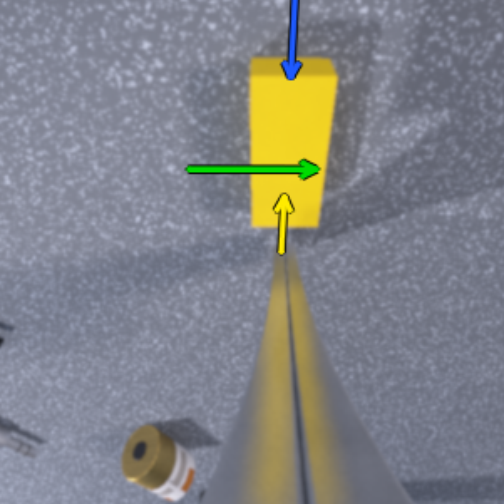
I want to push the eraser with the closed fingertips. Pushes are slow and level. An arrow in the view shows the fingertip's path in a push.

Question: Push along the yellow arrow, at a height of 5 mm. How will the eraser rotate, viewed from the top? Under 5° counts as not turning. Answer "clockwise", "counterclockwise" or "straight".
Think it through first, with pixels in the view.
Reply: The push goes from [281, 252] to [284, 197].
In the view, it goes mostly up.
The center of mass is at [287, 149].
The push's line passes through the center of mass.
Pushing up, through the center of mass, slides it with almost no turn.
Answer: straight
